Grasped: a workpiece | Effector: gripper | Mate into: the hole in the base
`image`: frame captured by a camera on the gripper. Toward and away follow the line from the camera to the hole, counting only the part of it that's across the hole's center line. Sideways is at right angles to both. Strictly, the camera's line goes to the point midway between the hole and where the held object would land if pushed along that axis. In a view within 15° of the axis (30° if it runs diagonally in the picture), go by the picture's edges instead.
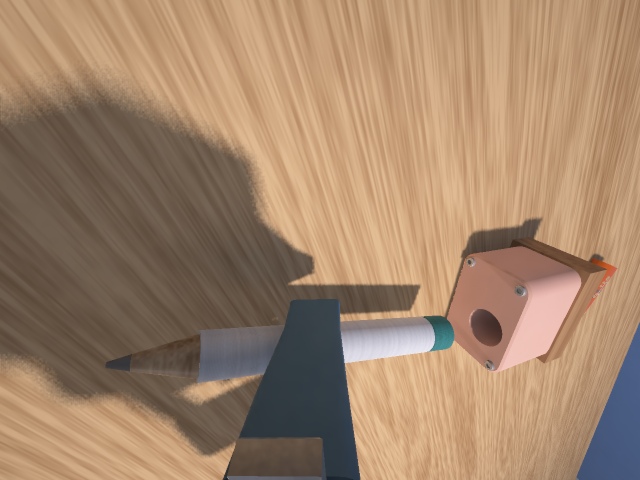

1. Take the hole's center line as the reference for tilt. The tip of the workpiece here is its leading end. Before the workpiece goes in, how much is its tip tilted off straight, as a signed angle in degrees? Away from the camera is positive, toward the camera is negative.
+8°

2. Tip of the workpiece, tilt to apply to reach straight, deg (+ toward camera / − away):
8°

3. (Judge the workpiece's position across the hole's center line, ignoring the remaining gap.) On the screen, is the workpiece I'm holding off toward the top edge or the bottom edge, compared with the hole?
top

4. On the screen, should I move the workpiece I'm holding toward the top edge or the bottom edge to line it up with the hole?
bottom

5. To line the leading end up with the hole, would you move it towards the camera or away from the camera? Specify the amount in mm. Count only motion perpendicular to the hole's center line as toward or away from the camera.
1 mm towards

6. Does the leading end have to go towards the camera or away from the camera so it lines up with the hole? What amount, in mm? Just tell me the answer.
1 mm towards

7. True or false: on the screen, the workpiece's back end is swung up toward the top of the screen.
True

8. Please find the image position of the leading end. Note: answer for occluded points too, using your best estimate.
[441, 332]

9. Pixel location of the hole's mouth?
[484, 327]

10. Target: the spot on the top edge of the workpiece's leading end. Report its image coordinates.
[437, 317]

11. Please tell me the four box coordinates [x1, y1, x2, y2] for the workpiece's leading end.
[430, 317, 453, 347]

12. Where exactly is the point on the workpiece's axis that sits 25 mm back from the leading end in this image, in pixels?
[406, 335]

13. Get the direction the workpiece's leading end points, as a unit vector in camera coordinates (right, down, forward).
[0.89, 0.07, 0.45]

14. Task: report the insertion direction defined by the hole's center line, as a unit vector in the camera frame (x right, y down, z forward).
[0.92, -0.10, 0.38]

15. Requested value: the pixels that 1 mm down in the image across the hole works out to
1.9
